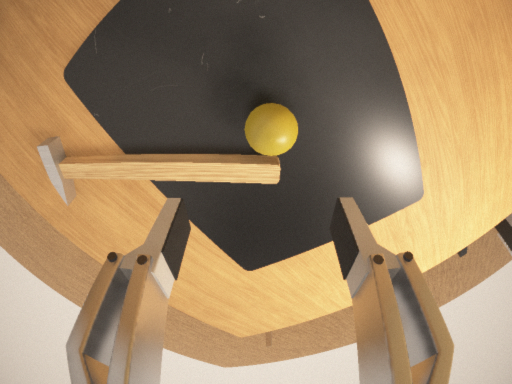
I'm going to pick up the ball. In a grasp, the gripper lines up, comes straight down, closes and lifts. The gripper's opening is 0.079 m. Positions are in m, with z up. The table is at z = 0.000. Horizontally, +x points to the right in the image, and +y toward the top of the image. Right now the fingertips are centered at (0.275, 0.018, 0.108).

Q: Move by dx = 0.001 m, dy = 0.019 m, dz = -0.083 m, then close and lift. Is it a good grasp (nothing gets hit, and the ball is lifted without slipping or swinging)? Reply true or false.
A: true

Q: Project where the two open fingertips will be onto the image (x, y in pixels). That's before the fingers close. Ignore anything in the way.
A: (211, 124) and (311, 123)

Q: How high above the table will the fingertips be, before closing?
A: 0.025 m
